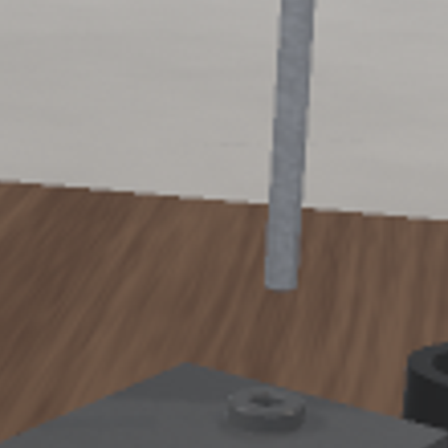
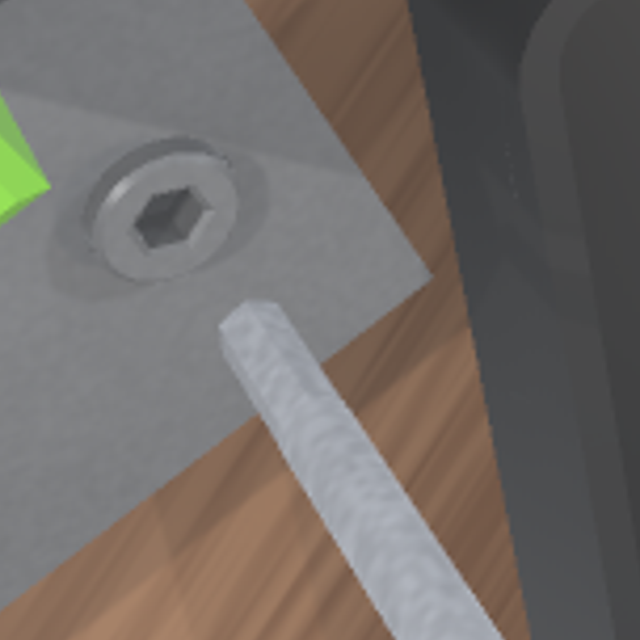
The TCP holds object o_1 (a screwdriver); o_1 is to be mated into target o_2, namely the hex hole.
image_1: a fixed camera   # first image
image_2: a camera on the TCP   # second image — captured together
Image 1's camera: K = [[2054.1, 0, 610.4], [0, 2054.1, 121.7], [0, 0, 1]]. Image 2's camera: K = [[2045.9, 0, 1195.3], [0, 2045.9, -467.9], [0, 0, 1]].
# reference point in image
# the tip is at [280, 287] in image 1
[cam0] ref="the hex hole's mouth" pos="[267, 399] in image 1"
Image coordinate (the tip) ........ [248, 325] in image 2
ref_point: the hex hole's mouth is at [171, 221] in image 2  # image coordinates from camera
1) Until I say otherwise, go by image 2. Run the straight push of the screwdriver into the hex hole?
Not yet. Roll the screwdriver 21° anticlockwise, as seen from its rear end. Then slide it straight in.
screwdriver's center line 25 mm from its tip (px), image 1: [295, 38]
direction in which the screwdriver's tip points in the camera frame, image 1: [-0.09, 0.98, 0.19]
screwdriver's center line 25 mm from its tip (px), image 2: [434, 616]
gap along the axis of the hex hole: 11.6 mm
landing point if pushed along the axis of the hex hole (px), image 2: [181, 218]
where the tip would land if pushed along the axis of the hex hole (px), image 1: [271, 398]
